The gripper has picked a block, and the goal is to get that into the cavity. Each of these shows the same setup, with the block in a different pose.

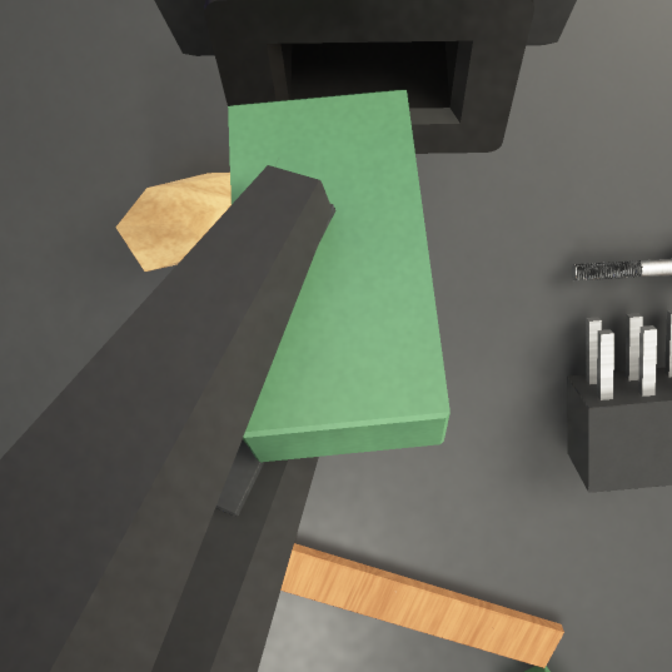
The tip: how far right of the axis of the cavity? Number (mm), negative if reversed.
-6
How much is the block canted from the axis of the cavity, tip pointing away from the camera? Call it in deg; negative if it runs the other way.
-1
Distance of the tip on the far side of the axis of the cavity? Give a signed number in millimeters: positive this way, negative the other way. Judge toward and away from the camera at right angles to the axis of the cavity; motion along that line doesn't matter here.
-4
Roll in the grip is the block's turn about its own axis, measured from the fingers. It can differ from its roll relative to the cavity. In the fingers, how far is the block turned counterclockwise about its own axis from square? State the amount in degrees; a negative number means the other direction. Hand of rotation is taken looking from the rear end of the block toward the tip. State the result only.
-8
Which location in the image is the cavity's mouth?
[370, 86]

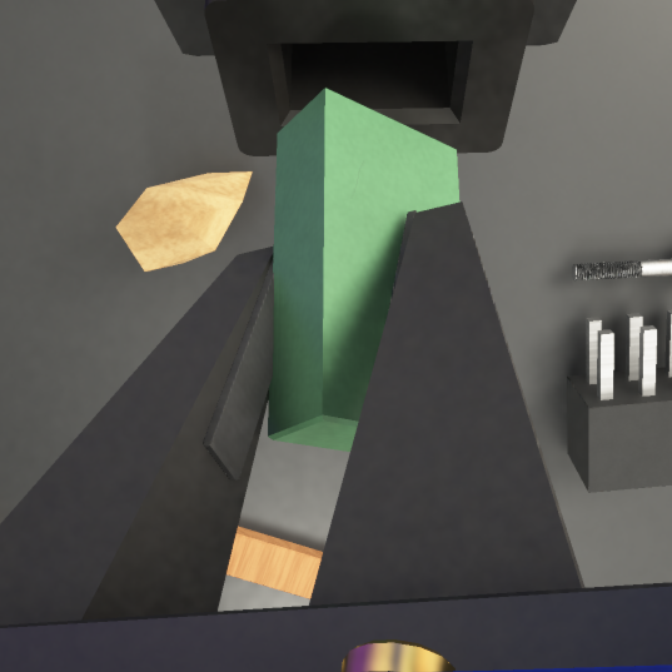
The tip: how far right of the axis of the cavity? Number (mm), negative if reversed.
0
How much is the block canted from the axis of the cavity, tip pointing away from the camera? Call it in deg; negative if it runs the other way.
-3
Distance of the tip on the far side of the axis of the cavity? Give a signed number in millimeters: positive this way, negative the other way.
0
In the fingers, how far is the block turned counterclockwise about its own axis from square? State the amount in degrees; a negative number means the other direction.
31
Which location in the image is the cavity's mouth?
[370, 86]

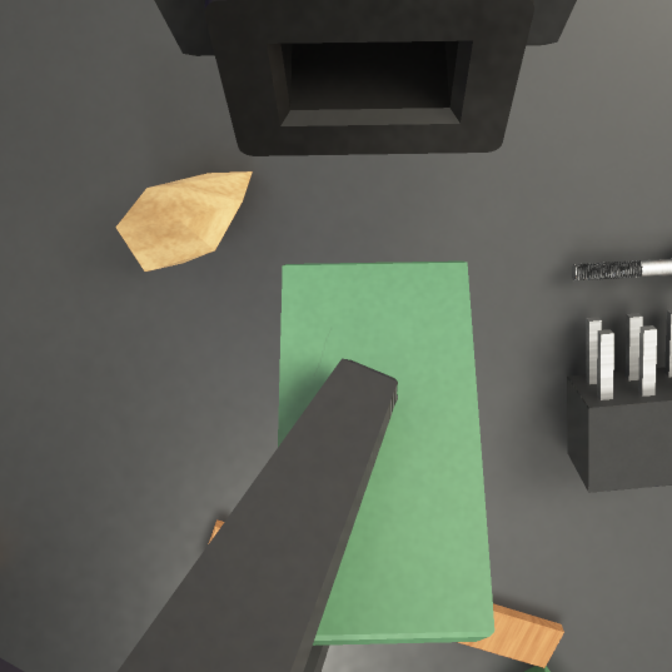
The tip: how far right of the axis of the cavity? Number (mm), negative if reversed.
0
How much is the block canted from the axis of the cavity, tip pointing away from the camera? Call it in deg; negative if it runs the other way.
0
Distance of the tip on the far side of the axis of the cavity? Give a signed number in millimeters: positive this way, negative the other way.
0
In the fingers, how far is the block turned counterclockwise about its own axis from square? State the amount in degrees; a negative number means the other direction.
0
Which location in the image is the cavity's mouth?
[370, 86]

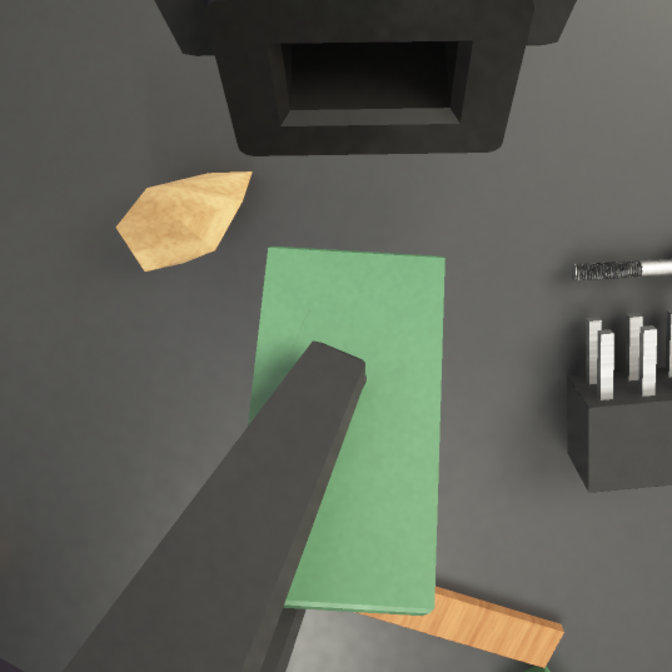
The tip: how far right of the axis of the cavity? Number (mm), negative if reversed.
-2
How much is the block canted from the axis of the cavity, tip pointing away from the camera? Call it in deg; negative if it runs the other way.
-3
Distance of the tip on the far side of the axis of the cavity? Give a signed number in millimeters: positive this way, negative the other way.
3
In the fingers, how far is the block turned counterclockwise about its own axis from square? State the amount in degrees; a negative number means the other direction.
0
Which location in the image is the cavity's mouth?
[370, 86]

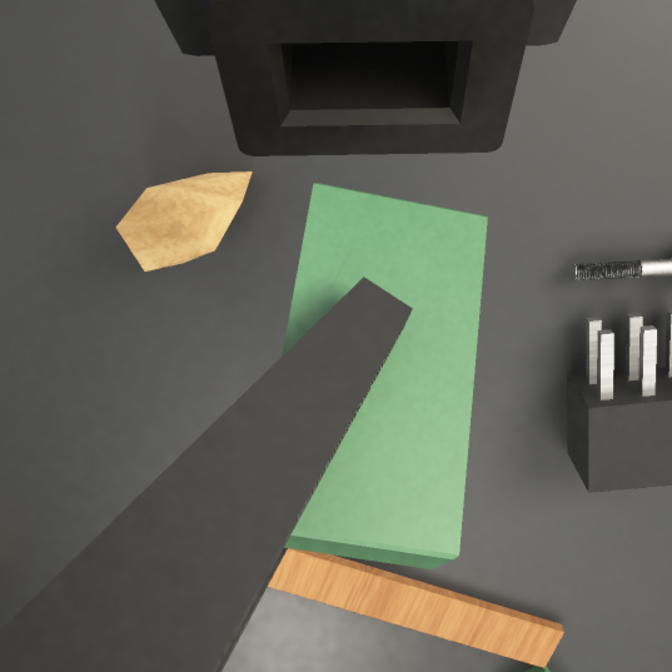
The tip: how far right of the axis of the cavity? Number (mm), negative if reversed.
2
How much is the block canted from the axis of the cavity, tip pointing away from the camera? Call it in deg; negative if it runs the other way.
0
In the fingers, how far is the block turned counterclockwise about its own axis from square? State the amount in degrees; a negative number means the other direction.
0
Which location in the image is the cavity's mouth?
[370, 86]

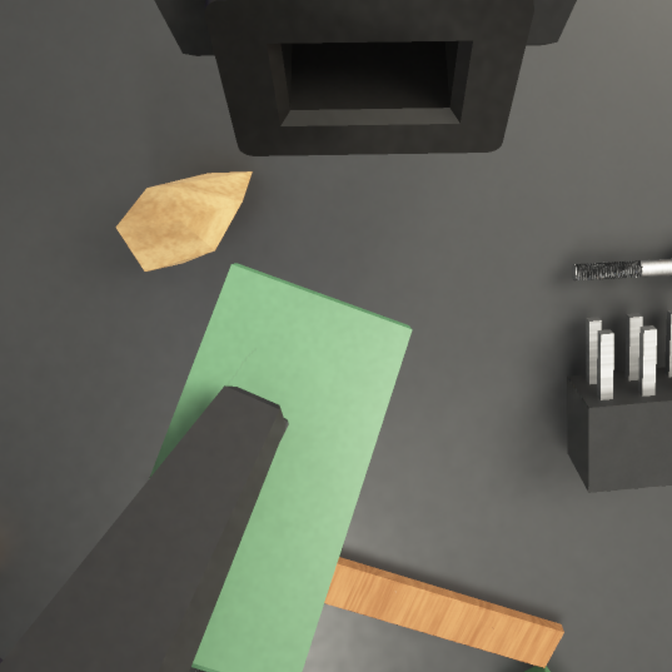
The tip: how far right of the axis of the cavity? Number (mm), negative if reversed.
-6
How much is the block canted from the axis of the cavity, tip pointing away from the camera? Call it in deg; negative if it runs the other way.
-10
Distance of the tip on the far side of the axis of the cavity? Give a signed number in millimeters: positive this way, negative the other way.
-1
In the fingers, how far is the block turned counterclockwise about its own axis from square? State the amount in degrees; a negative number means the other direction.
-13
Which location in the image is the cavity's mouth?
[370, 86]

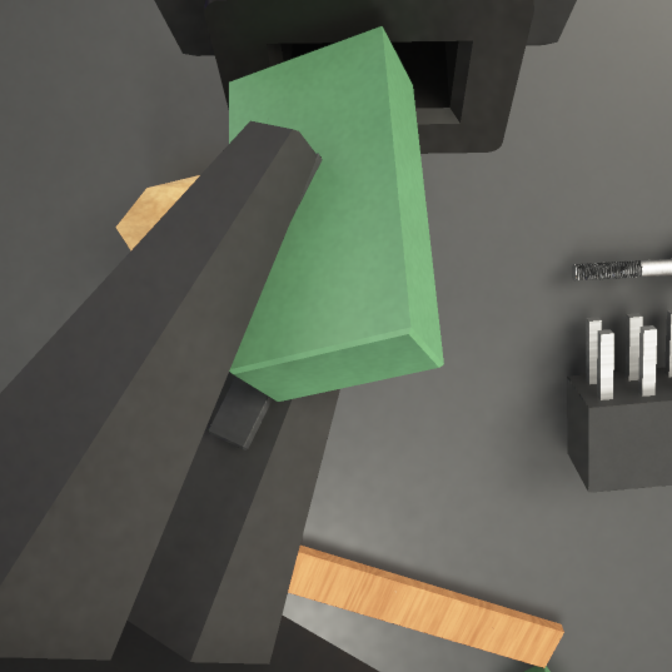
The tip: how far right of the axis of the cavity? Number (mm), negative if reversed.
-6
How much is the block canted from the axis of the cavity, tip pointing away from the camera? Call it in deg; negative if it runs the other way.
1
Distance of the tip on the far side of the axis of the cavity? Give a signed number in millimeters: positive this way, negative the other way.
-3
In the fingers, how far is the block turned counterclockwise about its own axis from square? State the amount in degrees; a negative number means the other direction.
0
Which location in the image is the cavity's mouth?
[370, 86]

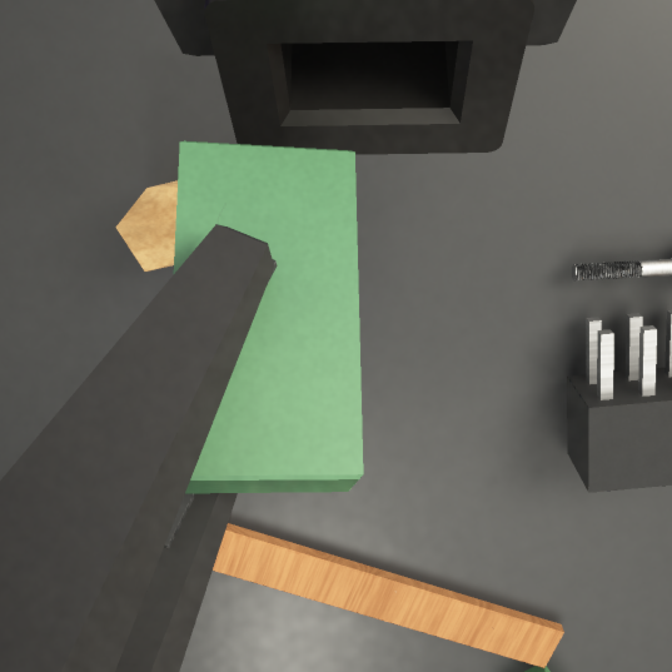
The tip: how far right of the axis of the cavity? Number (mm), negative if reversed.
-12
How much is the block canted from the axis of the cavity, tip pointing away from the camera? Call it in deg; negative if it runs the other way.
-5
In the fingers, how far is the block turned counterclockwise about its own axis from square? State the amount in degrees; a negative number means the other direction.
-8
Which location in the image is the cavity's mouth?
[370, 86]
